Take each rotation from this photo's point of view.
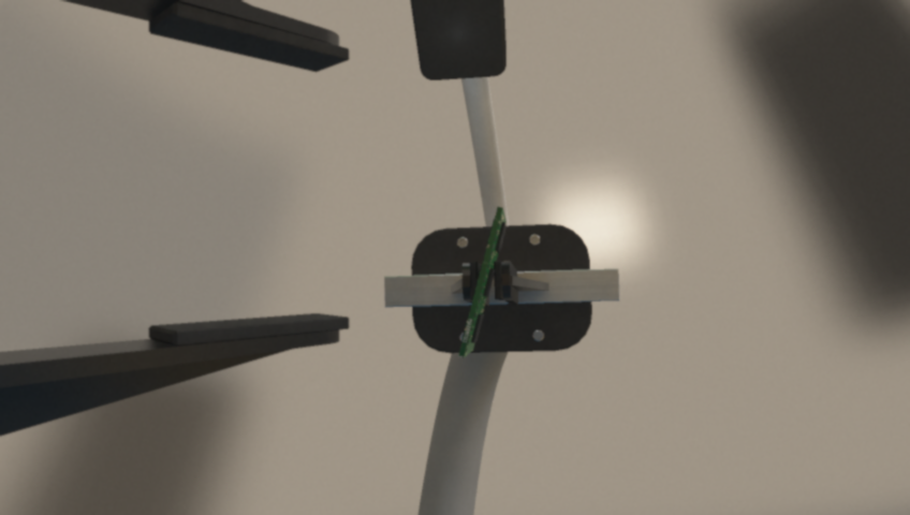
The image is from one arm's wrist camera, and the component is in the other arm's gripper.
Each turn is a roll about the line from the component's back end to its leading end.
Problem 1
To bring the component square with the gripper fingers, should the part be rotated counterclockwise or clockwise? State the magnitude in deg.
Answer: counterclockwise, 16°

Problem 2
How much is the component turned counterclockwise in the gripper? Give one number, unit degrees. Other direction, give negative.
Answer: -16

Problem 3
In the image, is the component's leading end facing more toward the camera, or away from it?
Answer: toward
